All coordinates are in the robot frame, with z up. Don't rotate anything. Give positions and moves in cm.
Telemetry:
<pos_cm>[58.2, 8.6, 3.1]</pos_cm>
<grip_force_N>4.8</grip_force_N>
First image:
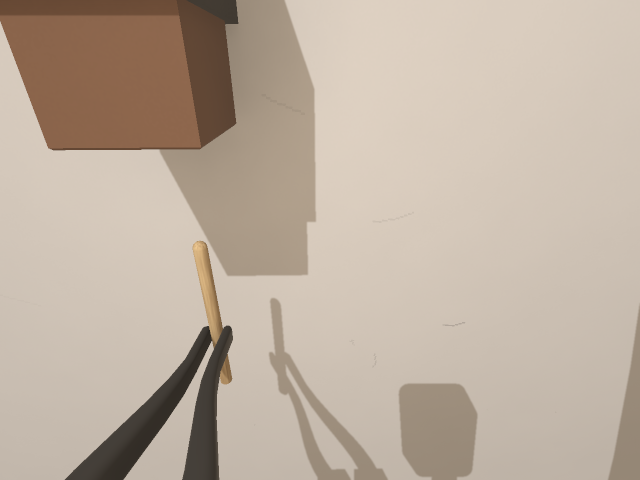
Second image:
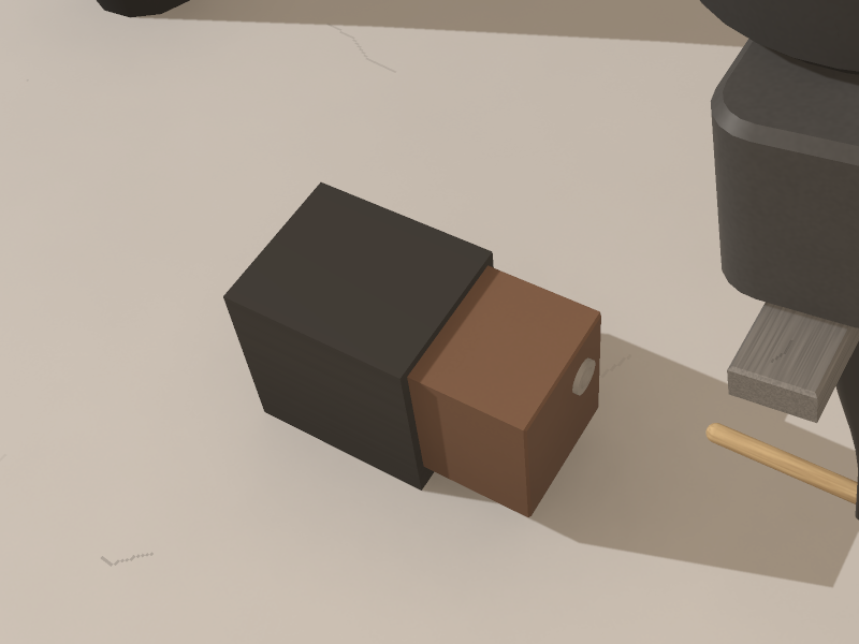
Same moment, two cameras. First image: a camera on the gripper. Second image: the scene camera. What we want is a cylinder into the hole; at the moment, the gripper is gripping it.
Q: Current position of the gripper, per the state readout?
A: [58.2, 8.6, 3.1]
